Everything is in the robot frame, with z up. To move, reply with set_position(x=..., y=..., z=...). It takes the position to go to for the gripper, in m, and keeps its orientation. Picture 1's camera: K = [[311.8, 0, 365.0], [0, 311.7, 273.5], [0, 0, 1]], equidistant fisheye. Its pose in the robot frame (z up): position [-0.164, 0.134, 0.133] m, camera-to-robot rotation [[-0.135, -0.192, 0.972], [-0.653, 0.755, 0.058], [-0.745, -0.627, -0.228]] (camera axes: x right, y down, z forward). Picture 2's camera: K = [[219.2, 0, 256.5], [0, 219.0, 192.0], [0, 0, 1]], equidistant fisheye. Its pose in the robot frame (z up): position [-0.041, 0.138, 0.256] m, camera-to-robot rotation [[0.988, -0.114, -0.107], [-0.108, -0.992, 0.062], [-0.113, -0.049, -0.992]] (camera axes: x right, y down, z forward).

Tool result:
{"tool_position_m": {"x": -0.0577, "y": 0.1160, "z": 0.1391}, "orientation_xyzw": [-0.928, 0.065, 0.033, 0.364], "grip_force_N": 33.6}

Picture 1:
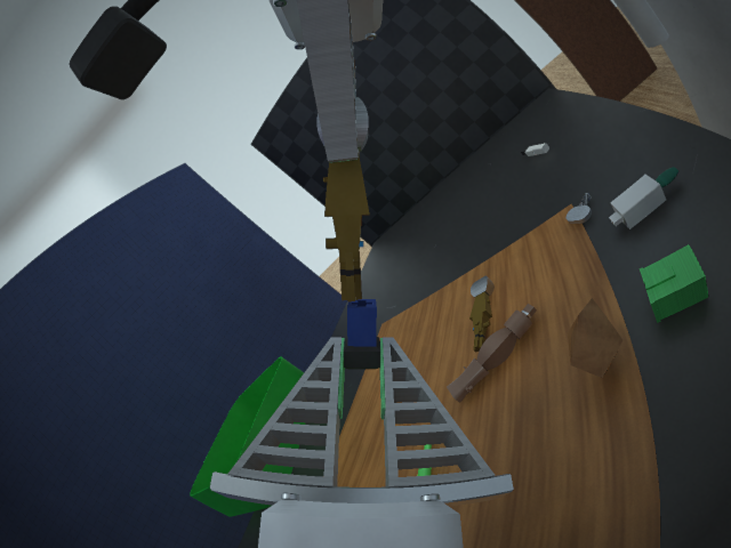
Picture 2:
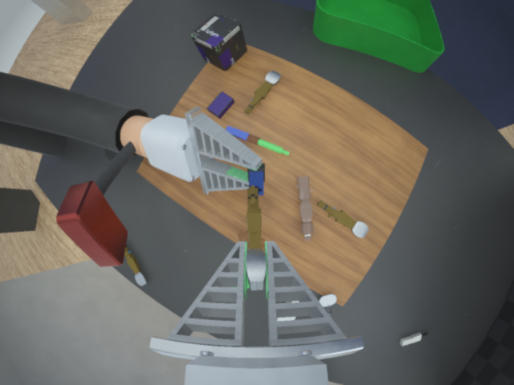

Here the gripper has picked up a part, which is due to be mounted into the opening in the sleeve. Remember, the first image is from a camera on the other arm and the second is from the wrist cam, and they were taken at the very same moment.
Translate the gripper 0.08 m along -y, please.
set_position(x=-0.0577, y=0.0360, z=0.1391)
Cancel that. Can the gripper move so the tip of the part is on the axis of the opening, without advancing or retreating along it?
set_position(x=-0.0555, y=0.1135, z=0.1363)
